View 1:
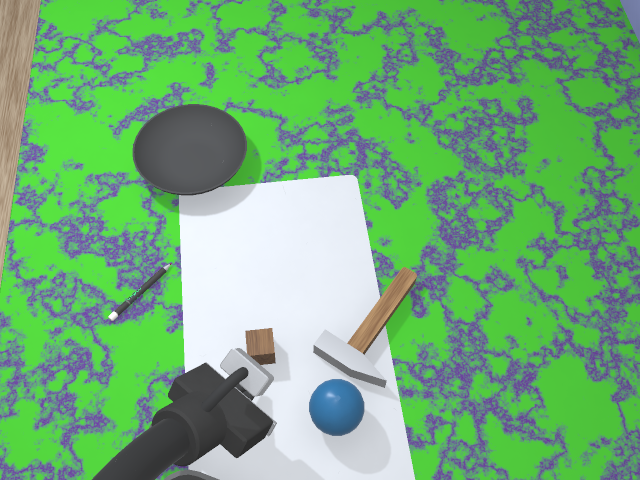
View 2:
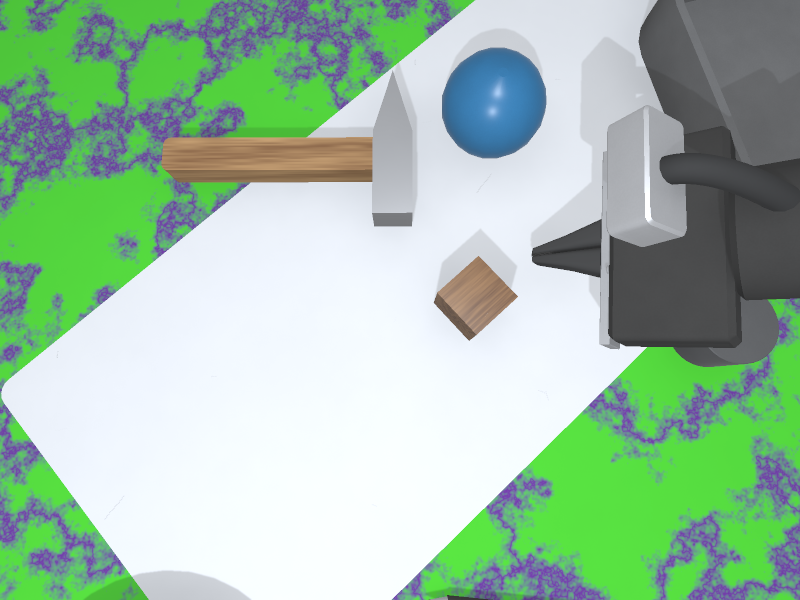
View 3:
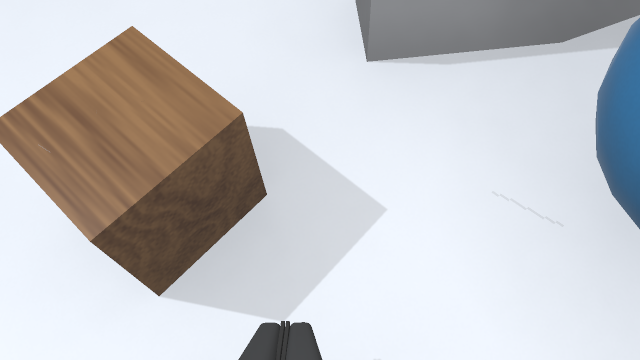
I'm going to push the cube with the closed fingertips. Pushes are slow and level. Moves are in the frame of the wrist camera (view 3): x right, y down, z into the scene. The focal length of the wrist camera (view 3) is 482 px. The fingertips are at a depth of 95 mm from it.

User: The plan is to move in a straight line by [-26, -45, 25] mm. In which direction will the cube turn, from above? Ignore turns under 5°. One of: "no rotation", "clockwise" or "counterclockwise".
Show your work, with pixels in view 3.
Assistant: The push goes from [287, 343] to [189, 128].
In view 3, it goes mostly up.
The center of mass is at [146, 165].
The push's line passes right of the center of mass.
Pushing up, right of the center of mass, turns it counterclockwise.
Answer: counterclockwise
